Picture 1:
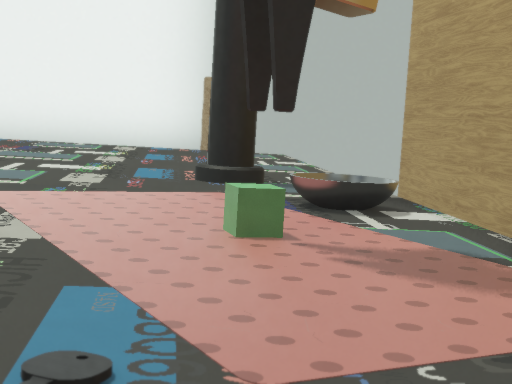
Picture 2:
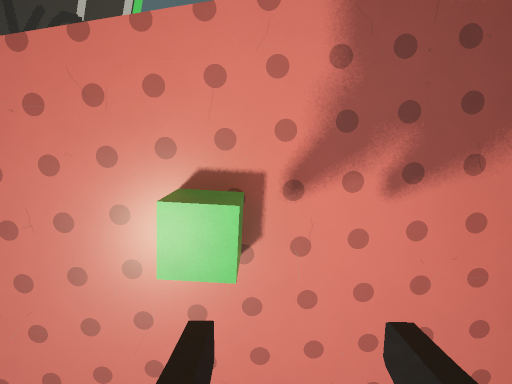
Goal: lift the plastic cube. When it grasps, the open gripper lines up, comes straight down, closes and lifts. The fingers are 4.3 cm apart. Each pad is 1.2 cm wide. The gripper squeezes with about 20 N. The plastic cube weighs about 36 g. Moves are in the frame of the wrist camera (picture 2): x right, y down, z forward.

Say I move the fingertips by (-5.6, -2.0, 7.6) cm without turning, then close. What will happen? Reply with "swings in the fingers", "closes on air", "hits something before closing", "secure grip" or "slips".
hits something before closing

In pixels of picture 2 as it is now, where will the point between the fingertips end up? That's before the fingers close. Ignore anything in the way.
(167, 225)
